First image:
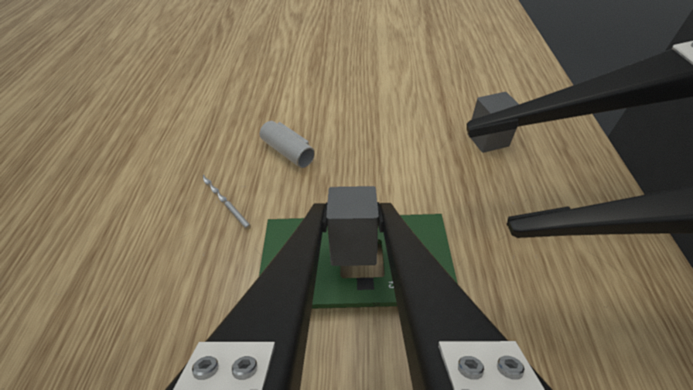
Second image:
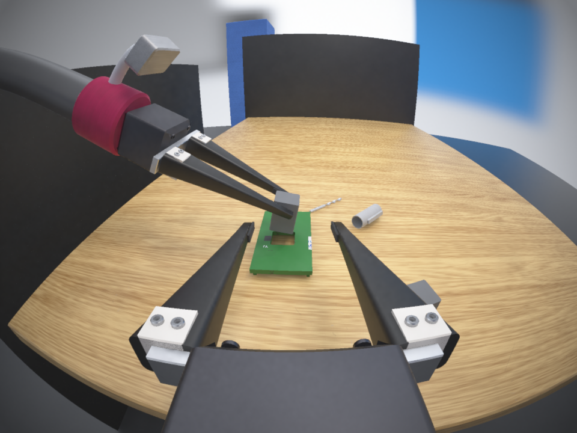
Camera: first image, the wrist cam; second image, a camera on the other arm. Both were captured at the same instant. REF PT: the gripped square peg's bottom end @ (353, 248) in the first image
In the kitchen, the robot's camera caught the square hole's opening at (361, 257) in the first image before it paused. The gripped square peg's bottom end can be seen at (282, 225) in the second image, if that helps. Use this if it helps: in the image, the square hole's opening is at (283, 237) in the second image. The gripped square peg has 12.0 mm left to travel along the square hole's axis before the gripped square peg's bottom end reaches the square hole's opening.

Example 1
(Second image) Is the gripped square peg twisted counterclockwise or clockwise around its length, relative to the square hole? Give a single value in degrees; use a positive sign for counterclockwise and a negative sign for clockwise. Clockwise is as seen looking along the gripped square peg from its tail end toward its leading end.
-1
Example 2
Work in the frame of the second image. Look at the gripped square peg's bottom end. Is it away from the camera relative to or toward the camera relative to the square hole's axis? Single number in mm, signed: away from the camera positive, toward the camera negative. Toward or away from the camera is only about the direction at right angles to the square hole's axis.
4.5
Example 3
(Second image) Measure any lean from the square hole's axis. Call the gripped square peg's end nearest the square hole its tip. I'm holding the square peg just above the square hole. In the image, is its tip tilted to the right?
No
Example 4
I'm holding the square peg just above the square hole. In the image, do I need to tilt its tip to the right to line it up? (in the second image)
Yes
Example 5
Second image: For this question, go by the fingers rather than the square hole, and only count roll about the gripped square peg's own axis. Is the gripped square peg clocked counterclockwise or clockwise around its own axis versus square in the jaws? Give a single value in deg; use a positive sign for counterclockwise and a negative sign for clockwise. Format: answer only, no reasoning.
0
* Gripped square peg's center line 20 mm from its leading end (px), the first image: (352, 220)
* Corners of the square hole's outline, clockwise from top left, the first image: (340, 240), (381, 239), (385, 276), (340, 278)
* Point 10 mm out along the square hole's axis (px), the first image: (361, 248)
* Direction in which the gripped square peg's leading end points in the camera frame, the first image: [0.03, 0.78, 0.63]
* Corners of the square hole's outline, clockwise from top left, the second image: (272, 231), (295, 231), (294, 245), (270, 244)
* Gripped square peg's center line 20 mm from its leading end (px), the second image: (285, 209)
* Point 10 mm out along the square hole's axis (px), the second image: (282, 229)
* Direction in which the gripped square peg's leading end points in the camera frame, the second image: [-0.17, 0.84, 0.51]
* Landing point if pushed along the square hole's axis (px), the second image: (282, 235)
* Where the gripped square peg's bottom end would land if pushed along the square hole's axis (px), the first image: (354, 259)
